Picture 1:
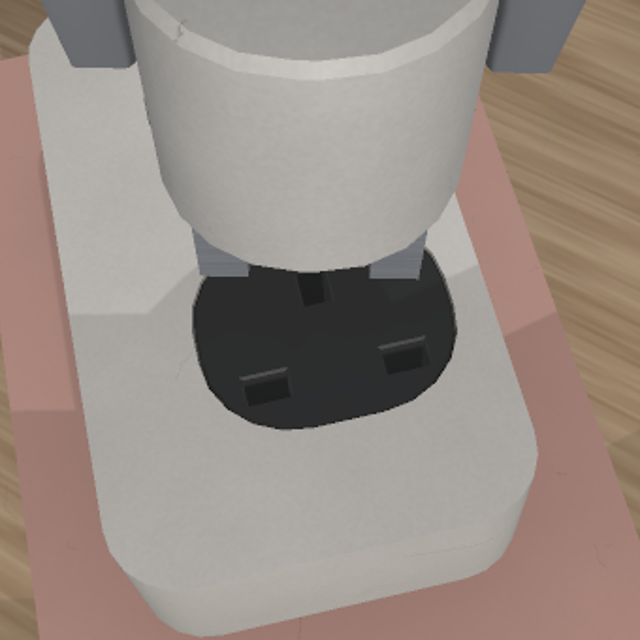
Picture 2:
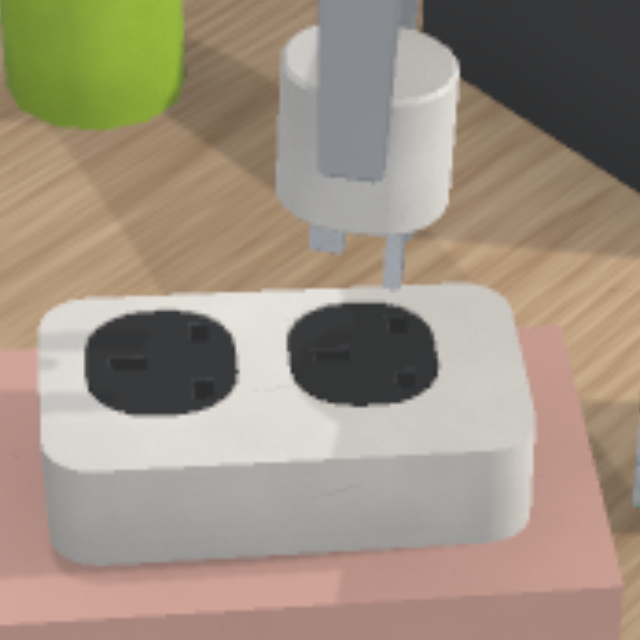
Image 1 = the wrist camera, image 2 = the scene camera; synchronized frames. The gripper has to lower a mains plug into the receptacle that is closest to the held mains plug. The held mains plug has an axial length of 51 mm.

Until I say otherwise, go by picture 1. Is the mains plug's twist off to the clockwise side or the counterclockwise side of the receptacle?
clockwise
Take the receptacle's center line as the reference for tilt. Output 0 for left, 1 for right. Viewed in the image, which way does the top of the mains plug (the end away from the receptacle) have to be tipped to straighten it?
0
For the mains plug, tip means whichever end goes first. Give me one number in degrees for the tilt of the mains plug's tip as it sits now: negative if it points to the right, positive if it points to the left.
+3.2°
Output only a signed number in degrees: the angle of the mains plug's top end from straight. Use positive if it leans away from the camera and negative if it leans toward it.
-2.7
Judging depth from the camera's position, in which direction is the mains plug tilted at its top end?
Toward the camera's position
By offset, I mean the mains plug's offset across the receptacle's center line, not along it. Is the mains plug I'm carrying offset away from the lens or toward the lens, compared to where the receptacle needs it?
It's offset away from the lens.
